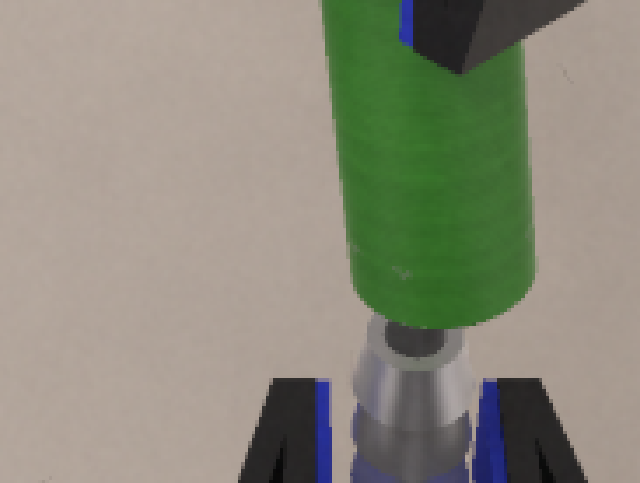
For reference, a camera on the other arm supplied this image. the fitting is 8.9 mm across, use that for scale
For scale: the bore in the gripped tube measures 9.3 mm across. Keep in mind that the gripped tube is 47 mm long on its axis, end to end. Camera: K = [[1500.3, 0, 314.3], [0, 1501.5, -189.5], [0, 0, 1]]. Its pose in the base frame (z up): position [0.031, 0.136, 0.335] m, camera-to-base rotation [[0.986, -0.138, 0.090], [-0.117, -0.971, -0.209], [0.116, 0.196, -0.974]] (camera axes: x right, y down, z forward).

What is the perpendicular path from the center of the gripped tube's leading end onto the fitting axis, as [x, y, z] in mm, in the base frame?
[-1.2, 0.7, -2.1]
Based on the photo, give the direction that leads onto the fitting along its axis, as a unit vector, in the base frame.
[-0.08, -0.96, -0.25]
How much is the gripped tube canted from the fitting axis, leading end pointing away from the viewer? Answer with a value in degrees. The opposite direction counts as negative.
-5
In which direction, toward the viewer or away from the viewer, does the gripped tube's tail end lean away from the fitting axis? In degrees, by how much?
Away, 5 degrees
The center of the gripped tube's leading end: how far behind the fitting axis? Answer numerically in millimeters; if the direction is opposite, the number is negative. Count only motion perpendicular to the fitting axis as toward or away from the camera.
-1.8
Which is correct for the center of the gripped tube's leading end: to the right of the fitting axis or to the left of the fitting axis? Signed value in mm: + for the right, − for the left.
1.7
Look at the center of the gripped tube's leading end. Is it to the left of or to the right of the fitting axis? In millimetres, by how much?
Right, 1.7 mm
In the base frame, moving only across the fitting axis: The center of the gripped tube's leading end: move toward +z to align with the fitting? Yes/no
No
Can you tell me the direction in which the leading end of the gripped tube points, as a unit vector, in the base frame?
[0.00, -0.99, -0.15]
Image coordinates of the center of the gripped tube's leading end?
(443, 269)
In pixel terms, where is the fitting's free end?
(415, 333)
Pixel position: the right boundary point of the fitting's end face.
(464, 337)
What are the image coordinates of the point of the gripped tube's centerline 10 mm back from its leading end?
(432, 142)
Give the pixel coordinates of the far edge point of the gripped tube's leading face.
(445, 213)
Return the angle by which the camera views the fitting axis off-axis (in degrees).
45 degrees
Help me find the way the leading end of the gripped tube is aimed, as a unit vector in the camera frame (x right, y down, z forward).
[0.10, 0.93, 0.35]
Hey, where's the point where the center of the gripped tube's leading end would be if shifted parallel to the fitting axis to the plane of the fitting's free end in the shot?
(439, 355)
